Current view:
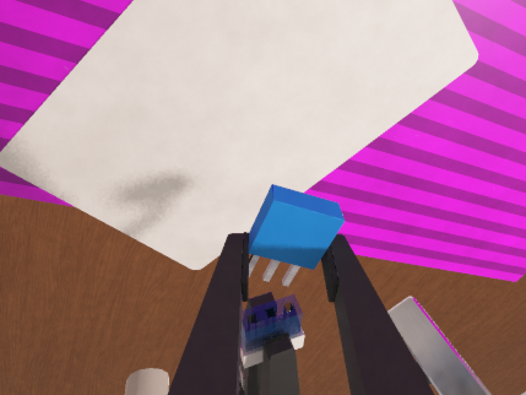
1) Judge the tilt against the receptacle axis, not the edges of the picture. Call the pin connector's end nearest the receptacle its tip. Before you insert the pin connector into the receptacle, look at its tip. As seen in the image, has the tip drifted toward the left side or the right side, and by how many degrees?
The left side, 19 degrees
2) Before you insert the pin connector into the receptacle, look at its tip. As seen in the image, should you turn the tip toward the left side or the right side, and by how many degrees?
The right side, 19 degrees
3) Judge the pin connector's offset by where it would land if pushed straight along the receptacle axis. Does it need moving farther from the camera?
No.
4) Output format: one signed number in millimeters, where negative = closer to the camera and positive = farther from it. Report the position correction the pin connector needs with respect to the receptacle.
-3
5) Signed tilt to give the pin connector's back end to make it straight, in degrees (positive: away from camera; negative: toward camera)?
-7°
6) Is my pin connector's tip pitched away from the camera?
No.
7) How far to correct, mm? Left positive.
-2 mm
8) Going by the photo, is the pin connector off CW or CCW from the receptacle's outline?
It's off 19° CW.
